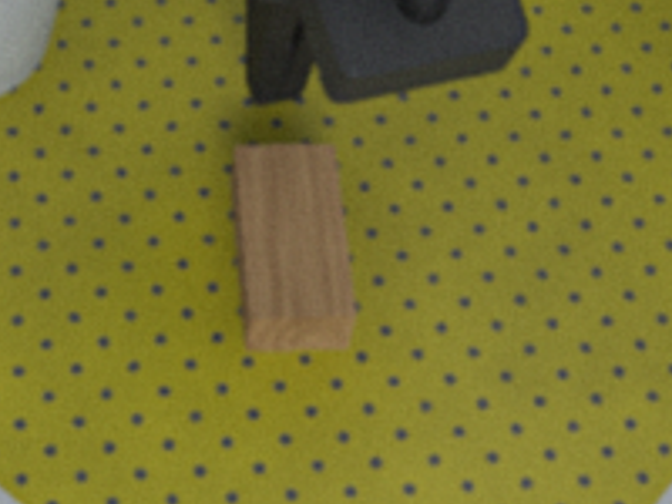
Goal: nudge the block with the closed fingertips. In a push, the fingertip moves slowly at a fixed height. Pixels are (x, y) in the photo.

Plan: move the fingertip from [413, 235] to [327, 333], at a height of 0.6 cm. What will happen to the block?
It slides, and turns clockwise by about 25° (seen from above).
